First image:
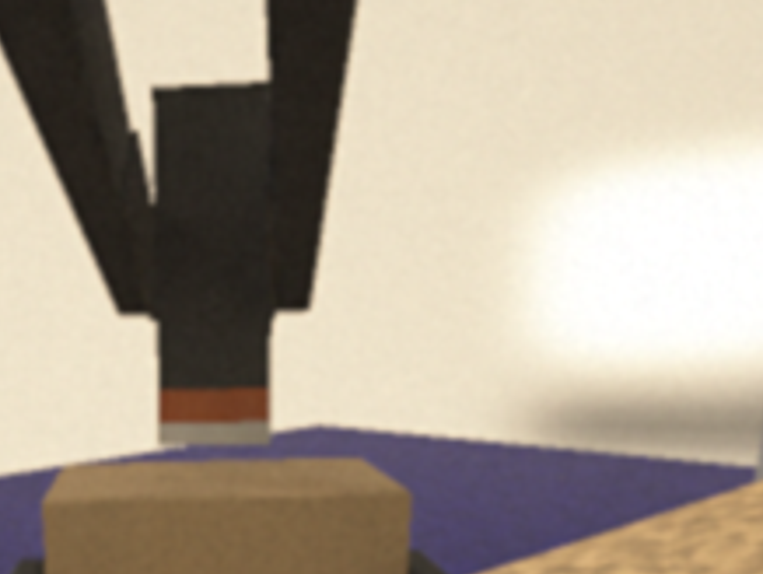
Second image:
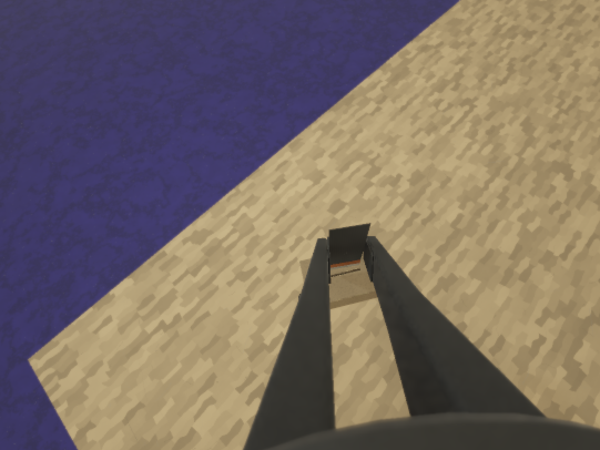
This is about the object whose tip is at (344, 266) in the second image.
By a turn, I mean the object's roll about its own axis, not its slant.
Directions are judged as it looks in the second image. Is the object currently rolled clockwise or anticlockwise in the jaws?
Anticlockwise
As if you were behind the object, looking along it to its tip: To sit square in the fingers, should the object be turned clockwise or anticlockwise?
Clockwise
